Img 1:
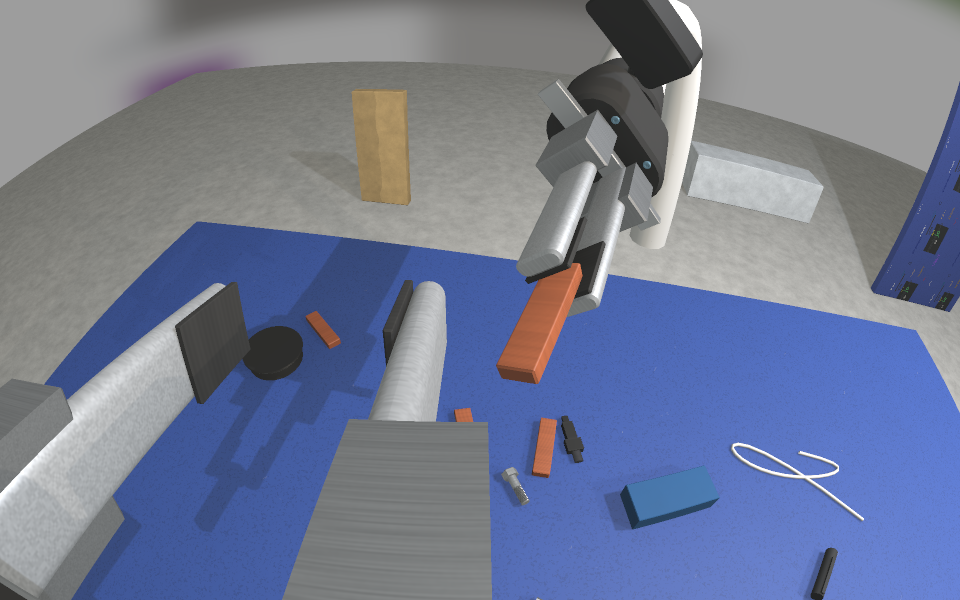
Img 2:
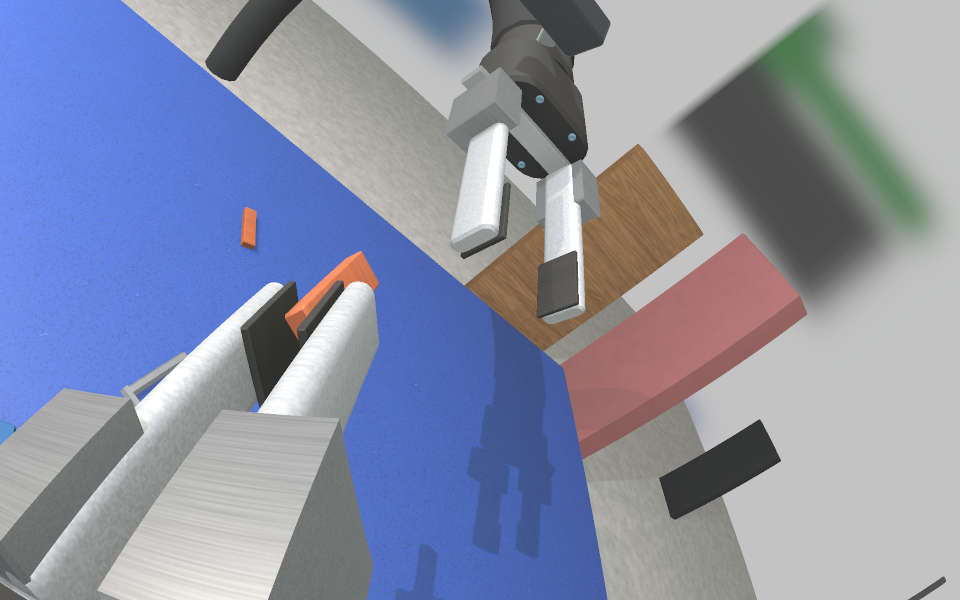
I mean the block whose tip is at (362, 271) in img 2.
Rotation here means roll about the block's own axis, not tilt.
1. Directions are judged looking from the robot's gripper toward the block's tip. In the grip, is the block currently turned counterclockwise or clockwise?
Counterclockwise

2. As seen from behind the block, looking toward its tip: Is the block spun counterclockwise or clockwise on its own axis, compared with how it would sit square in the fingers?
Counterclockwise
